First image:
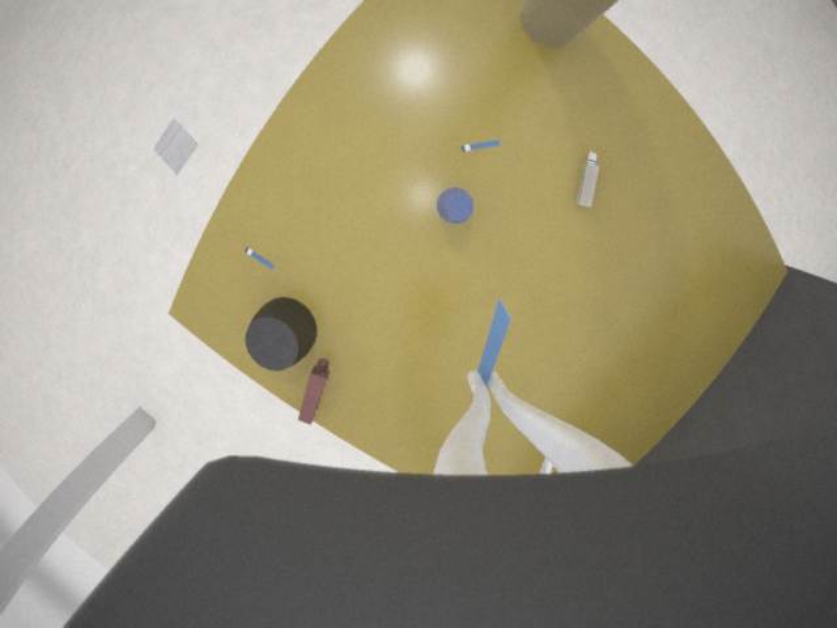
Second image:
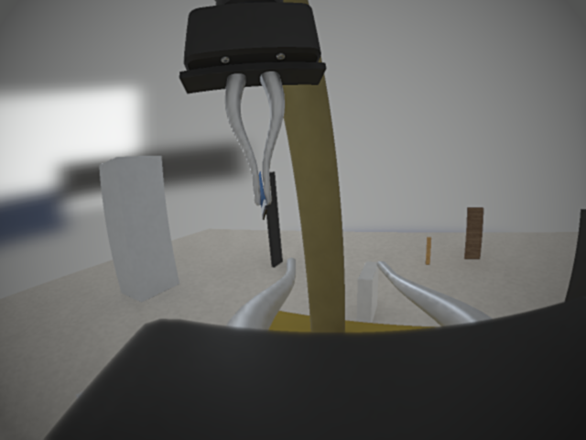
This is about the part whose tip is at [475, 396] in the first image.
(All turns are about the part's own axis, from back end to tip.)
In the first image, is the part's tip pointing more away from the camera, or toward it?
away
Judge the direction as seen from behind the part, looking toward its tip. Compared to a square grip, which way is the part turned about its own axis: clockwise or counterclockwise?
counterclockwise
